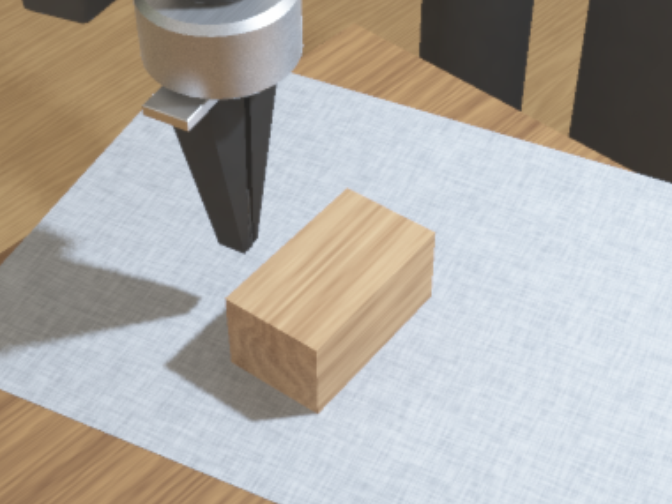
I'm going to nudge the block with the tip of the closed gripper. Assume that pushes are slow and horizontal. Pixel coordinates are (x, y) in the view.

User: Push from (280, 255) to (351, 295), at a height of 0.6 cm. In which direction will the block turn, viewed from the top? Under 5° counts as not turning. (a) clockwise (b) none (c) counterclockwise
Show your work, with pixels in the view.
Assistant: In the view, it goes mostly right.
The center of mass is at (332, 297). Projected to the push's height, it's at (333, 320).
The push's line passes above the center of mass.
Pushing right, above the center of mass, turns it clockwise.
Answer: a
